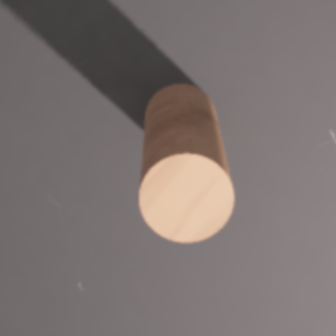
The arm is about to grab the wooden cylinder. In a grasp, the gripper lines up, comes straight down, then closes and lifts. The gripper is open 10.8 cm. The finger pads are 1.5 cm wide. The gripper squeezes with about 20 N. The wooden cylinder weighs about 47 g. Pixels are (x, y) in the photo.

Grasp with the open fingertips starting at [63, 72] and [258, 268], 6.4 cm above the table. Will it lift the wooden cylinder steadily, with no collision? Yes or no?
Yes
